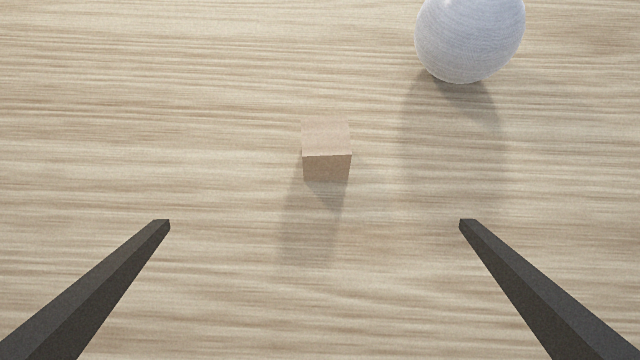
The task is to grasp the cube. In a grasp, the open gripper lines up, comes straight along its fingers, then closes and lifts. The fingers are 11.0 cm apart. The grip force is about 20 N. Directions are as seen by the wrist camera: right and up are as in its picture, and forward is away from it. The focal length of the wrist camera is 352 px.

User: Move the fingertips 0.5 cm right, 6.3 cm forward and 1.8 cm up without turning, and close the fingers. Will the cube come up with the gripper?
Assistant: No.

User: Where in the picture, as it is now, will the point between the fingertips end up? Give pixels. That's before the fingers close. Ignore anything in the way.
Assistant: (326, 176)

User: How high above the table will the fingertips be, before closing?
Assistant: 2.1 cm

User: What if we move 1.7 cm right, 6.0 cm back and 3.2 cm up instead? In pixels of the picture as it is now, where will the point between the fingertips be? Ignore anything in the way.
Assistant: (393, 105)

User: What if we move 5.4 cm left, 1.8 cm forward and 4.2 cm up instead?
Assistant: (190, 122)

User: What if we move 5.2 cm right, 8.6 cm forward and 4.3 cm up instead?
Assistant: (400, 138)

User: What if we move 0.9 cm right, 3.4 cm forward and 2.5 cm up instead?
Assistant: (334, 162)

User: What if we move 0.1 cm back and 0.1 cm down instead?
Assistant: (315, 225)

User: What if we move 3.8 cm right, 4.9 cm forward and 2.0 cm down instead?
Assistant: (390, 250)

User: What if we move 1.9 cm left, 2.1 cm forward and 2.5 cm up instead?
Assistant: (273, 159)
